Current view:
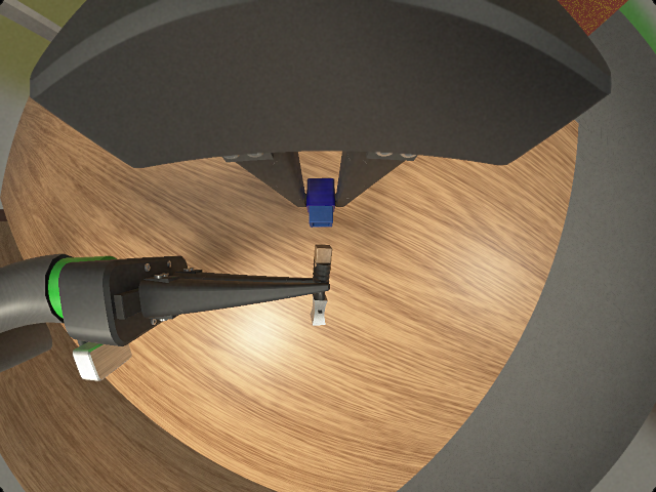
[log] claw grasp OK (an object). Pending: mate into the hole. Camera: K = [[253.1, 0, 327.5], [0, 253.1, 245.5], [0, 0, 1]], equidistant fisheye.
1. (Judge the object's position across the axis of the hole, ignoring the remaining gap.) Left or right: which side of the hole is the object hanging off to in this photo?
right
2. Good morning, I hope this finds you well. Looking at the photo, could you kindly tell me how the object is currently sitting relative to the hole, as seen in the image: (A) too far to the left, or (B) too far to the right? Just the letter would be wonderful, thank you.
B
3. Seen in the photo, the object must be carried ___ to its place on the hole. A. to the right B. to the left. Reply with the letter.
B
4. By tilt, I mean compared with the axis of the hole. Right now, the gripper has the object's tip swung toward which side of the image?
Right
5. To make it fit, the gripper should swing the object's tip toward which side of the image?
Left
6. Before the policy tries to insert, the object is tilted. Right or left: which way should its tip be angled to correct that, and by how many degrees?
Left, 5 degrees
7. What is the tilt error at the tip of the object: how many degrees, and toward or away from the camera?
21° toward the camera
